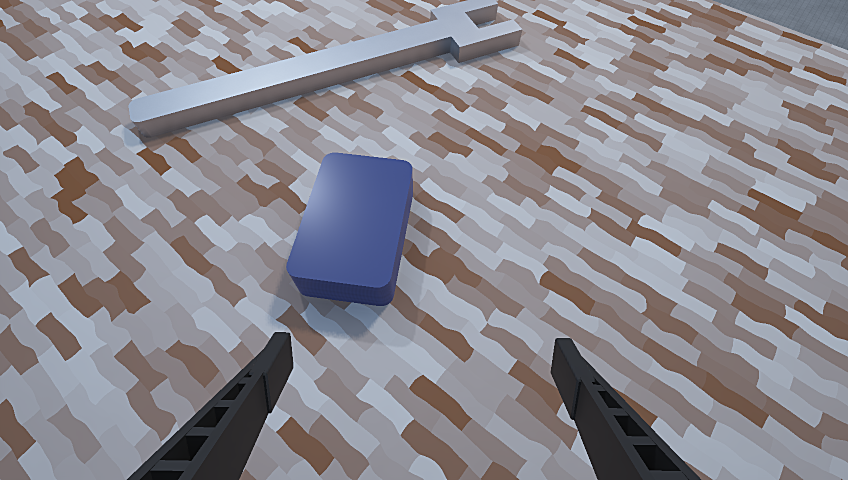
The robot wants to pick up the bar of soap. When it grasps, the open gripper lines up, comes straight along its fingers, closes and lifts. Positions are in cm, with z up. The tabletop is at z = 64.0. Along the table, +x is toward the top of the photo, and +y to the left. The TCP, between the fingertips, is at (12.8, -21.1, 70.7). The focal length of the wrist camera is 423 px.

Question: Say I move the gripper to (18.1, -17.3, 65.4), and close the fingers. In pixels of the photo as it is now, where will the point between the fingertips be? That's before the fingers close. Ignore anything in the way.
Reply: (344, 275)

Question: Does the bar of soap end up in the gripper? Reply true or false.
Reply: true
